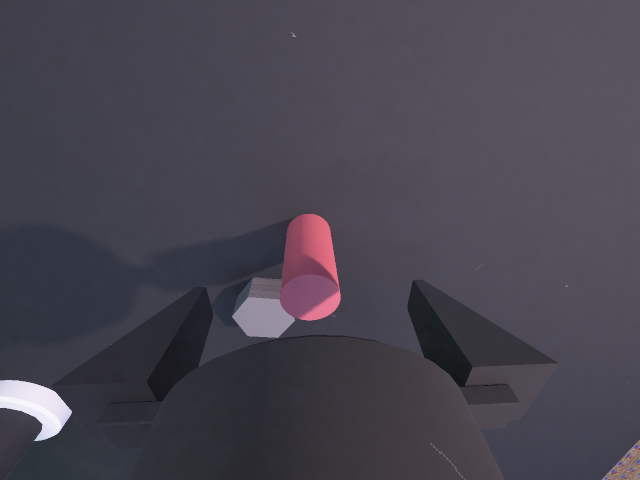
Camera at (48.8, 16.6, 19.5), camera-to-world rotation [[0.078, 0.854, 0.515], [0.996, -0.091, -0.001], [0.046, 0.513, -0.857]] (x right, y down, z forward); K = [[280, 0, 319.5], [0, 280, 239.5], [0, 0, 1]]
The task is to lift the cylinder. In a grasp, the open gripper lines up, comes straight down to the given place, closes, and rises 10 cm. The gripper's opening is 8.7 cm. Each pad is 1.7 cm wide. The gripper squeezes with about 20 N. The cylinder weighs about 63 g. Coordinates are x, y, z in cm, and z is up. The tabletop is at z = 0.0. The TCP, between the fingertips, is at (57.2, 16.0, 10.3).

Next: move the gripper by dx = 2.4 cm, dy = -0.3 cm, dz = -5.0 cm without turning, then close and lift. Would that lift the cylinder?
Yes.

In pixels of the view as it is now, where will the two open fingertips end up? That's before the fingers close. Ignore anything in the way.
(239, 274) and (376, 270)
